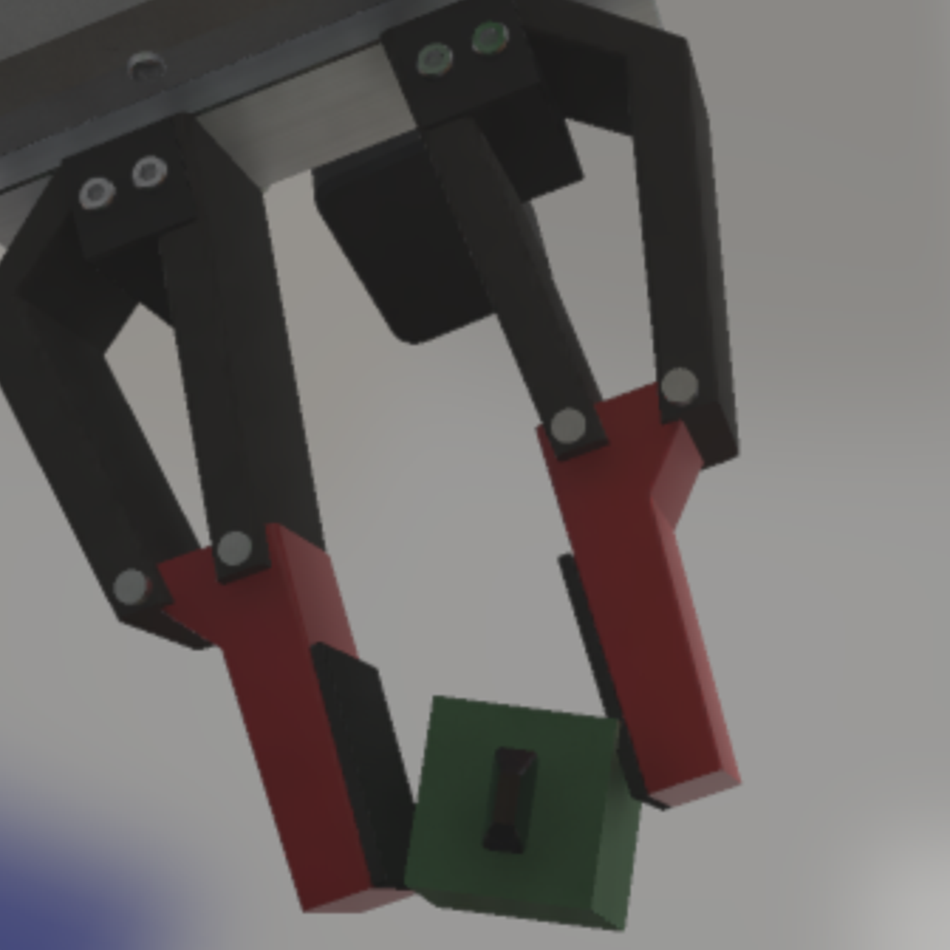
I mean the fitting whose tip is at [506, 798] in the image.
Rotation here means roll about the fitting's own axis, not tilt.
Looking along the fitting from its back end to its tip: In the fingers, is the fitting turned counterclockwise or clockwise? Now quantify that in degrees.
26 degrees counterclockwise
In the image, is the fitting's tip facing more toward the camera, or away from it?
Toward
